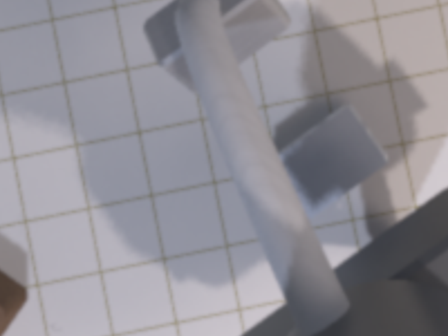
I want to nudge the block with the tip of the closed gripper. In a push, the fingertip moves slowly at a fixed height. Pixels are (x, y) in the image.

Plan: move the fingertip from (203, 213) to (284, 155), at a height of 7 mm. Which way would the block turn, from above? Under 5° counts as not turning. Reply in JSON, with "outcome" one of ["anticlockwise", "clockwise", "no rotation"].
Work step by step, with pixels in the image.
In the image, it goes mostly right.
The center of mass is at (327, 160).
The push's line passes above the center of mass.
Pushing right, above the center of mass, turns it clockwise.
Answer: {"outcome": "clockwise"}
